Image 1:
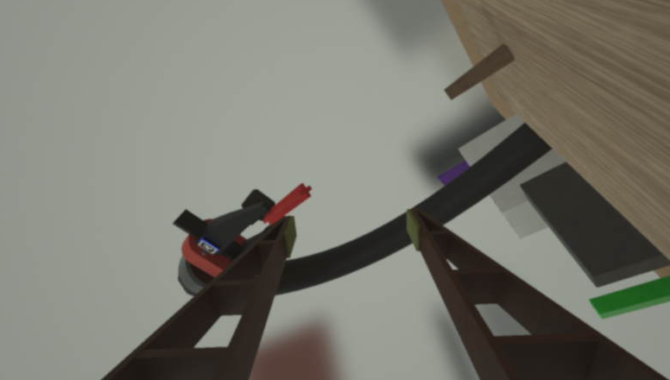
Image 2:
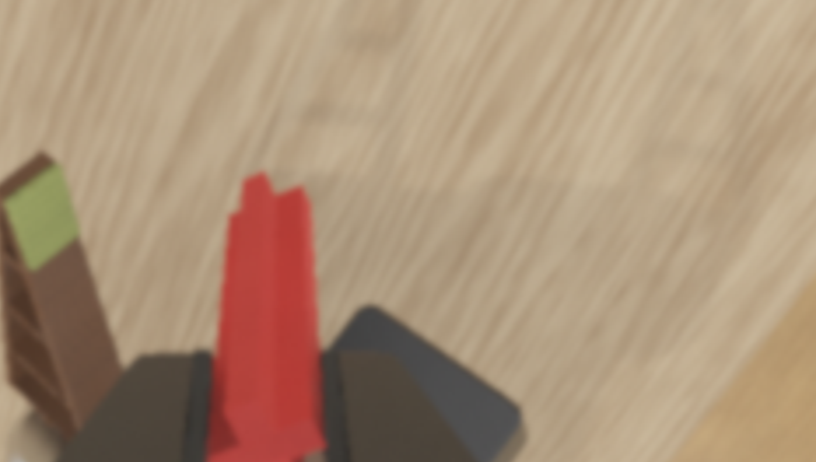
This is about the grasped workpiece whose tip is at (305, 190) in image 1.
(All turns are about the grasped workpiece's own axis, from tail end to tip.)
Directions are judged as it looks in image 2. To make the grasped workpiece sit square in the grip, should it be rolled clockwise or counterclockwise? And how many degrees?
Clockwise, 24°

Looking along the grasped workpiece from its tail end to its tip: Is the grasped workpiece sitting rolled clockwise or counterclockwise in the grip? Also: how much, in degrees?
Counterclockwise, 24°

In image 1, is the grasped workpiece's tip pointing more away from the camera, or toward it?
Toward

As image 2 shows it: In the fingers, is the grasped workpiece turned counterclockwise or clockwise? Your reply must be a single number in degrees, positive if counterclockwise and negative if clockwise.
24
